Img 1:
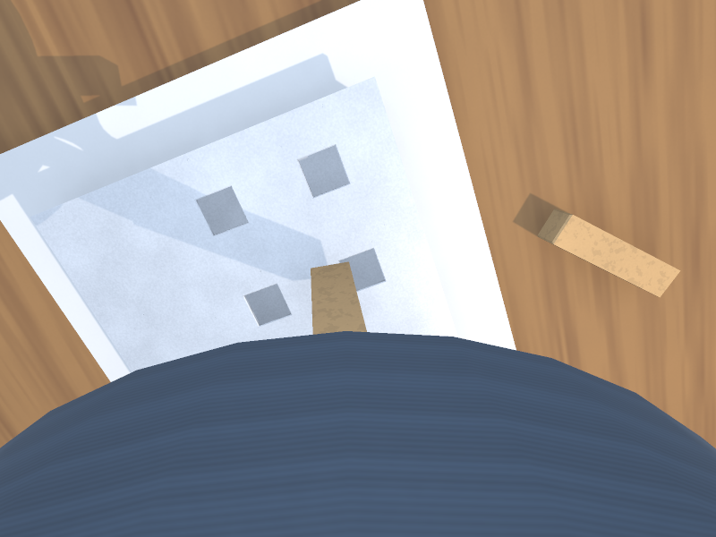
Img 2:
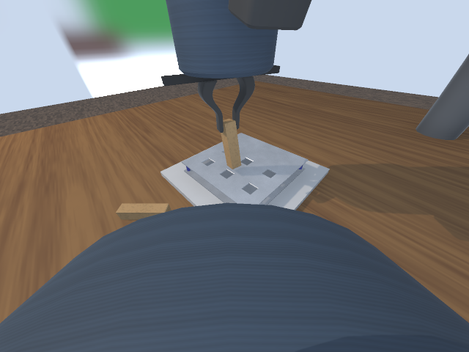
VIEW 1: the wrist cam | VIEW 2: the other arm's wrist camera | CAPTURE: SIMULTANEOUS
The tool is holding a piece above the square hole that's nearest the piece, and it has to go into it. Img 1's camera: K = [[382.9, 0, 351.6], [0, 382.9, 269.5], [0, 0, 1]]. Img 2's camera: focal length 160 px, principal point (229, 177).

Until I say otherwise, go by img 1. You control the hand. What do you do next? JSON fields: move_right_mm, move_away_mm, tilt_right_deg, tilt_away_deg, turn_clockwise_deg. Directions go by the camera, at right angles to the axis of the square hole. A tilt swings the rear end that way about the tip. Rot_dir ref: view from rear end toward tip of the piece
{"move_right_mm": 11.2, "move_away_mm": 0.1, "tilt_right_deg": -4, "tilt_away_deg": -7, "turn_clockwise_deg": -12}
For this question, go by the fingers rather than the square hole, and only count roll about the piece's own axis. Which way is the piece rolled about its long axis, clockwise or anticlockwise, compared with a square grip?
anticlockwise
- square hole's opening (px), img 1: (362, 271)
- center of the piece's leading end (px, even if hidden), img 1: (332, 281)
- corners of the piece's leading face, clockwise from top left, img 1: (312, 268), (347, 262), (351, 292), (318, 298)
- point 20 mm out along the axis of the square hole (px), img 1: (365, 290)
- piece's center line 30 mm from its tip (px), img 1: (339, 327)
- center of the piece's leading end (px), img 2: (234, 165)
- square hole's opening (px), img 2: (226, 173)
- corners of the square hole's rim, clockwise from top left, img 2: (219, 173), (226, 169), (234, 173), (226, 178)
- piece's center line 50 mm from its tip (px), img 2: (228, 128)
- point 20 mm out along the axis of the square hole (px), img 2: (226, 161)
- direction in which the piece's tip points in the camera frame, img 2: [0.15, 0.80, 0.58]
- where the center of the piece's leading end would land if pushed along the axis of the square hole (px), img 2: (234, 171)
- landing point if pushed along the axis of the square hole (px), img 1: (333, 272)
